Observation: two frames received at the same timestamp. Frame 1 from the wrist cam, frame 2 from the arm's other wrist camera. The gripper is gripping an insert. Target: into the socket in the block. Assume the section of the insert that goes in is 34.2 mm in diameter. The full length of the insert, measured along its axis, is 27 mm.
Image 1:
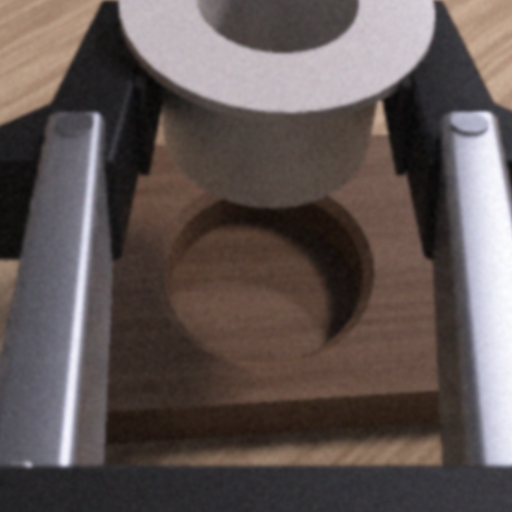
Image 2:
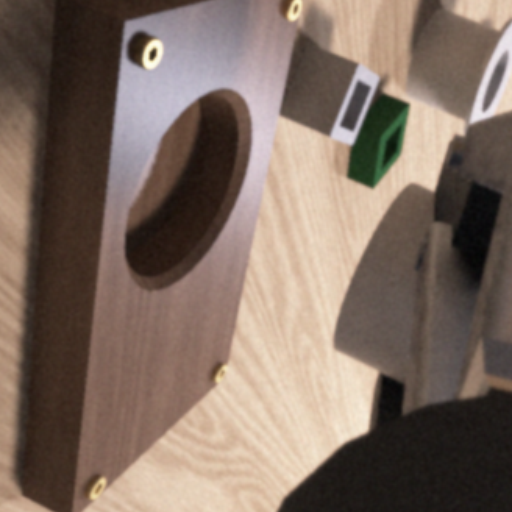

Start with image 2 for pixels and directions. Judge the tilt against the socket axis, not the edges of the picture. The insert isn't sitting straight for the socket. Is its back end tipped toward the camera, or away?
Away

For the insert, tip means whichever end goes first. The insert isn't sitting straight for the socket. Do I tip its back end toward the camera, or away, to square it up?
Toward

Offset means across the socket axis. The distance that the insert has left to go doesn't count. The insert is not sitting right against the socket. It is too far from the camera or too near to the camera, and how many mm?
Too far from the camera, by 1.2 mm.

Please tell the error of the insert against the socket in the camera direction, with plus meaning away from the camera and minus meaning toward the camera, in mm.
+1.2 mm

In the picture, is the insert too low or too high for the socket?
It's too high in the picture.
